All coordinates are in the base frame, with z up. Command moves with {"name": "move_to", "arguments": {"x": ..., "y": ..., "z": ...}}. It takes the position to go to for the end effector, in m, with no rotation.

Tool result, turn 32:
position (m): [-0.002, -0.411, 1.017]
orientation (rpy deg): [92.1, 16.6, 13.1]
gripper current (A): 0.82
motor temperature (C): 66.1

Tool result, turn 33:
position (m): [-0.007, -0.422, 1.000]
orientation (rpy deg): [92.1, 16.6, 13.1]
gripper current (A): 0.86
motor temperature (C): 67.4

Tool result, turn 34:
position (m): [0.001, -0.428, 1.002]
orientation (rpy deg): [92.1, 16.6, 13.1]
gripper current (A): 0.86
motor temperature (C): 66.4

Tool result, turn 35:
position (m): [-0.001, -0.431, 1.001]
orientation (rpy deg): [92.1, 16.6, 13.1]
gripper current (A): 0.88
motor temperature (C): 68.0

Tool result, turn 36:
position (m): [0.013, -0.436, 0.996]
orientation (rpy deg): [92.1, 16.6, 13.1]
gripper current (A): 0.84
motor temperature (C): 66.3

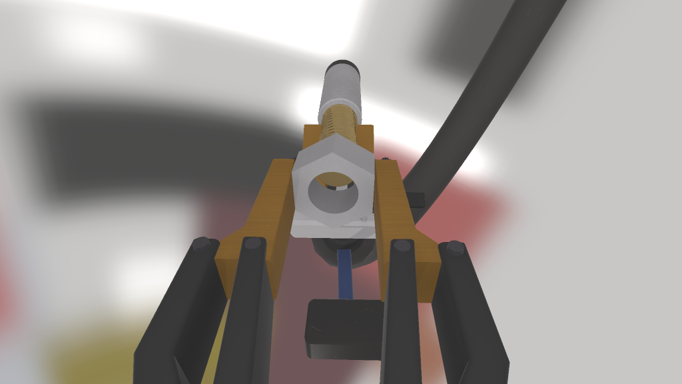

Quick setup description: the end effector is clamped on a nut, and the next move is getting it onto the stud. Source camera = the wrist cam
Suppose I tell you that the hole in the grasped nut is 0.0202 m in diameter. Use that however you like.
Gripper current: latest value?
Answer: 0.84 A
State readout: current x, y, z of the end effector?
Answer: [0.013, -0.436, 0.996]
